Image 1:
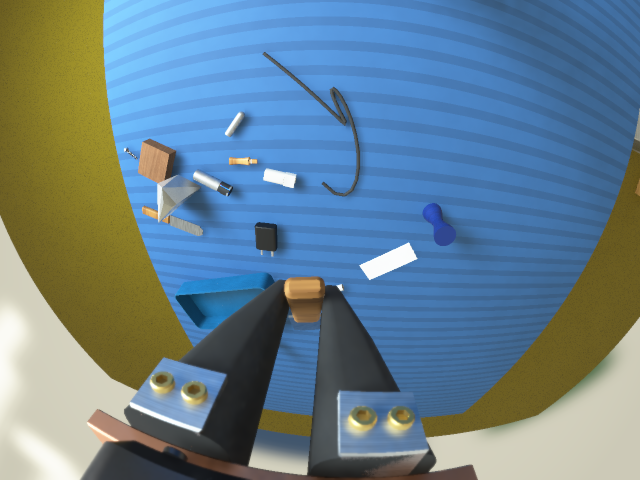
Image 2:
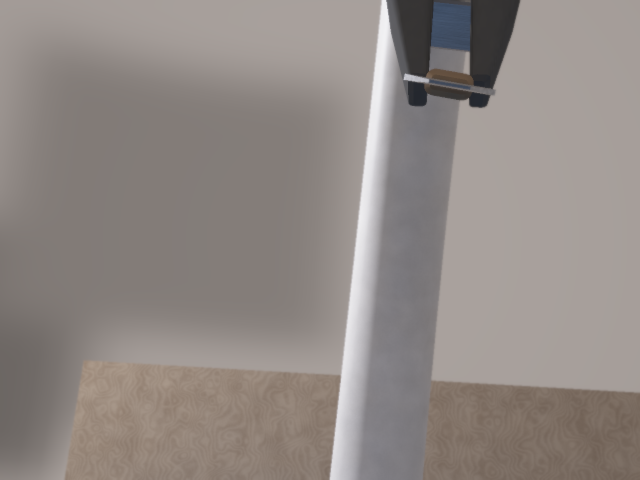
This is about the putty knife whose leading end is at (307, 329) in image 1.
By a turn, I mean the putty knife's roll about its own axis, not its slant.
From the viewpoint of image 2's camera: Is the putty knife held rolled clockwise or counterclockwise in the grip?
clockwise
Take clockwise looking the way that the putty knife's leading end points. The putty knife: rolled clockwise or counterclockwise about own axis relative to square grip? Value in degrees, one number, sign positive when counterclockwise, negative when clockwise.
+8.8
